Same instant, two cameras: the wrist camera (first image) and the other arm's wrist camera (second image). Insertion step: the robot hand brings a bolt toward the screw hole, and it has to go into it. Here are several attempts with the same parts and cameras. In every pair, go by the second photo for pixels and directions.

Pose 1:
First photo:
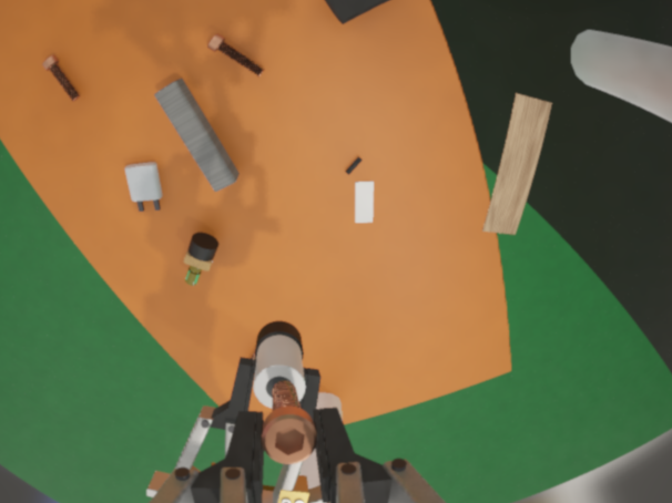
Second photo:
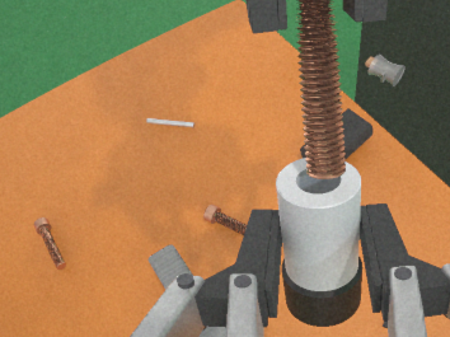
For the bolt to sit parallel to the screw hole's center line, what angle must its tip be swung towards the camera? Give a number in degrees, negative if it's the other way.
-15
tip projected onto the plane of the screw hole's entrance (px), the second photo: [326, 179]

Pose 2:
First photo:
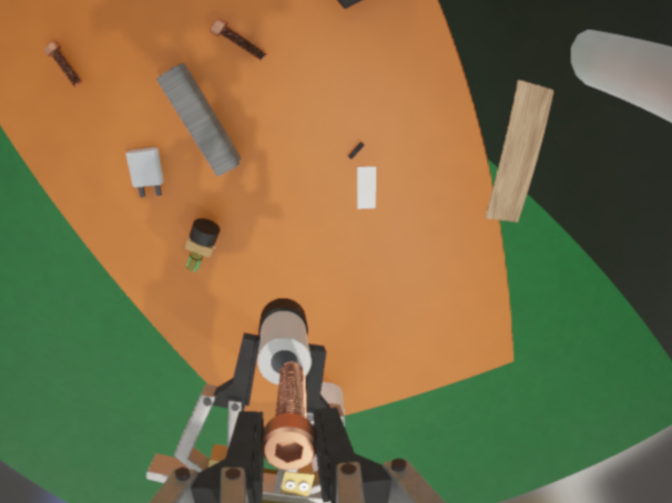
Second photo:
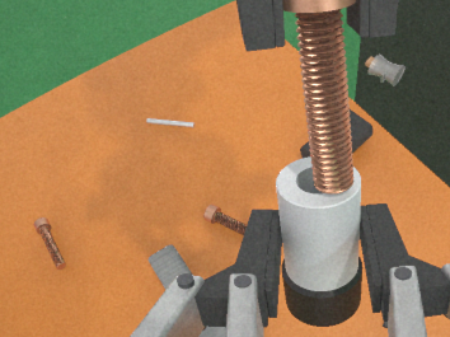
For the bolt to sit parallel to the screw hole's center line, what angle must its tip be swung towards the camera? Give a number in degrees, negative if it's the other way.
-2
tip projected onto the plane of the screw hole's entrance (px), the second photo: [334, 186]

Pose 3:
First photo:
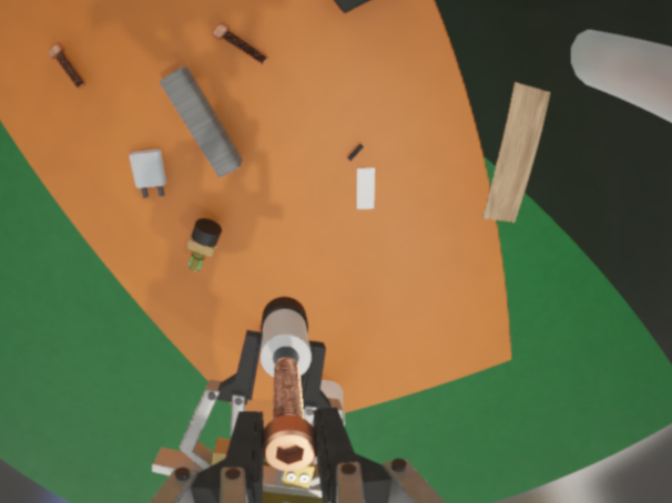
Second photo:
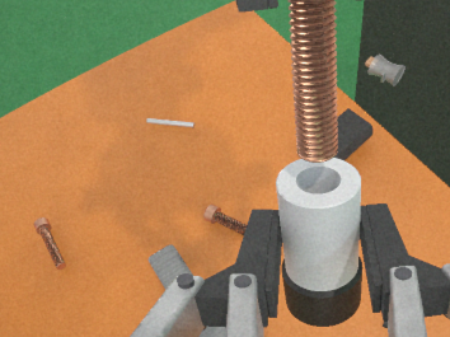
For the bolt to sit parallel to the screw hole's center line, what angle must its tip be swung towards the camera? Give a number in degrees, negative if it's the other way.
0
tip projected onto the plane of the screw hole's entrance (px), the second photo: [318, 179]

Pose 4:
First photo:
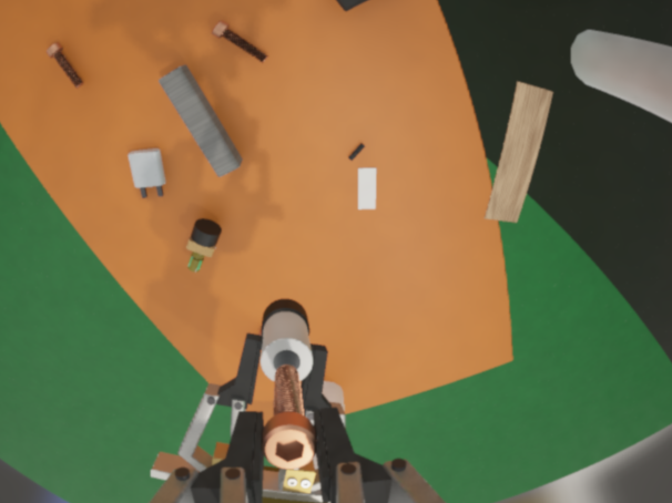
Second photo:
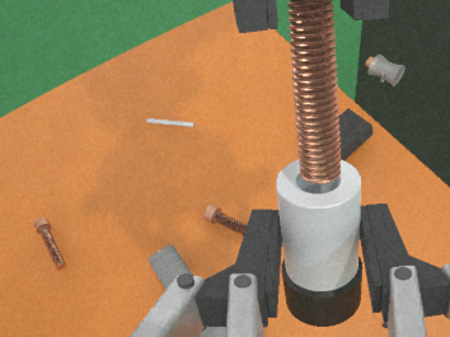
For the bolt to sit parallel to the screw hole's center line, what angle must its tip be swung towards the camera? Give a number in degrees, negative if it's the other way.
-5
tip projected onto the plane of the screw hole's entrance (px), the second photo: [321, 188]

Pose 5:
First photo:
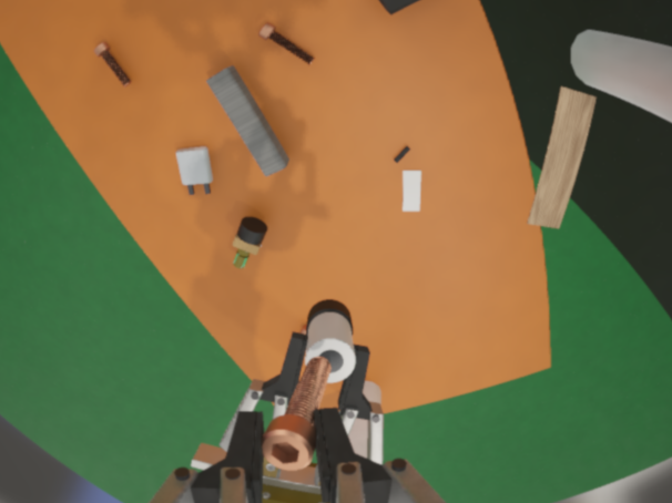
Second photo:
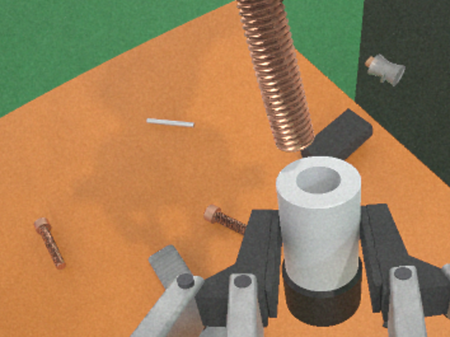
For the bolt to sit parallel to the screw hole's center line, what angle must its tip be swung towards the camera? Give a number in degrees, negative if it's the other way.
+2
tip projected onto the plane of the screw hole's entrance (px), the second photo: [297, 175]

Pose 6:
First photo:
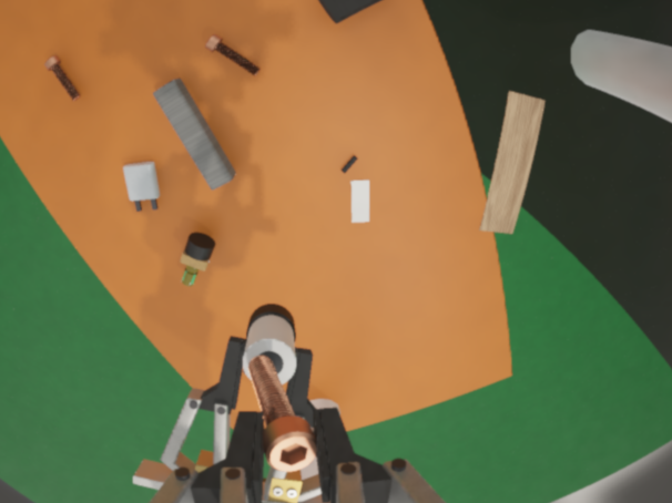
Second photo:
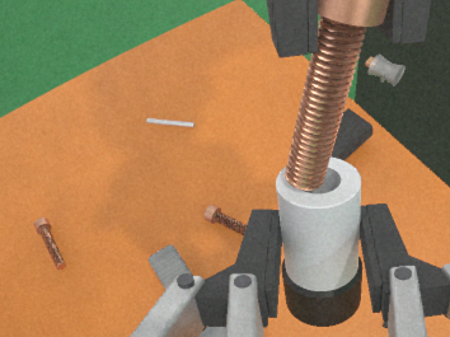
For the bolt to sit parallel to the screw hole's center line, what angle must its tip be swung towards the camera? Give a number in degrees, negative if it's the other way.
+4
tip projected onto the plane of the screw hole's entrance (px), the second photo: [304, 182]
